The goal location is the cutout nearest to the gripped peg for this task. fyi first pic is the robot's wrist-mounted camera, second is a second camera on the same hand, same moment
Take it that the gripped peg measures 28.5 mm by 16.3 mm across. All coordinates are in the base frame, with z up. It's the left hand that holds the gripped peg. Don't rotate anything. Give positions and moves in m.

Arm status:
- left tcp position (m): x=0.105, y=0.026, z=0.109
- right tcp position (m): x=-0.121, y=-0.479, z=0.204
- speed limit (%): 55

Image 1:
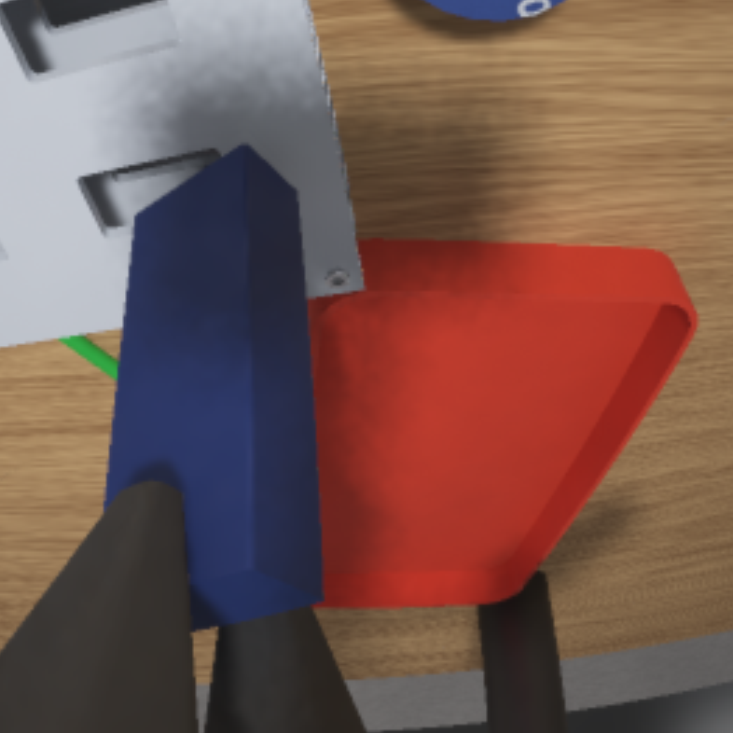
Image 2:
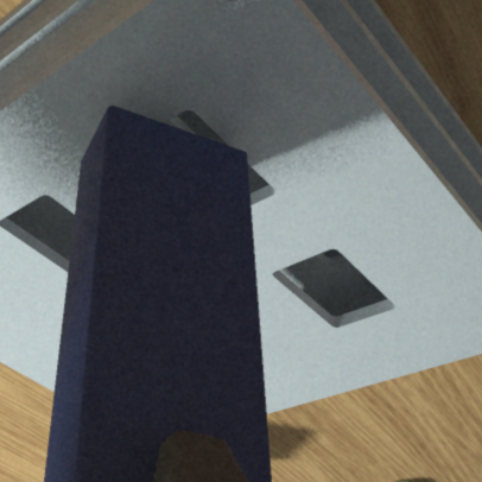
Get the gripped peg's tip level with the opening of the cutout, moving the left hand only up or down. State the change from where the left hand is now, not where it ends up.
x=0.000, y=0.000, z=-0.006

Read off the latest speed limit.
55%
